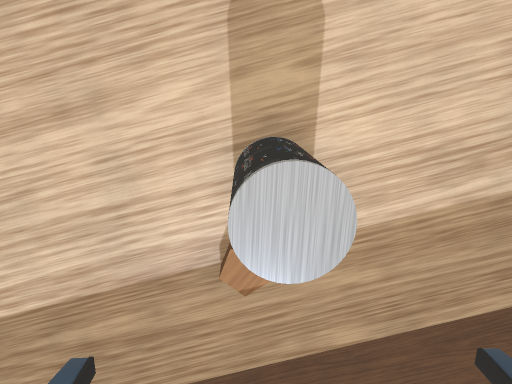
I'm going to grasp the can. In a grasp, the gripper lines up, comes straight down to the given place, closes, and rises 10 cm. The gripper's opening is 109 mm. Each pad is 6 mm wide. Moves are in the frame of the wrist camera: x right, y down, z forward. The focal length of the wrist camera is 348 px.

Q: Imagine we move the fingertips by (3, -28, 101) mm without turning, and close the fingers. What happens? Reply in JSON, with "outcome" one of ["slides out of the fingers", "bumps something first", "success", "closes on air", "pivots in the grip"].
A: {"outcome": "success"}

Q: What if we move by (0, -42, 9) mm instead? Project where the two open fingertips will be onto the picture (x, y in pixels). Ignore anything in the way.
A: (108, 211) and (458, 208)
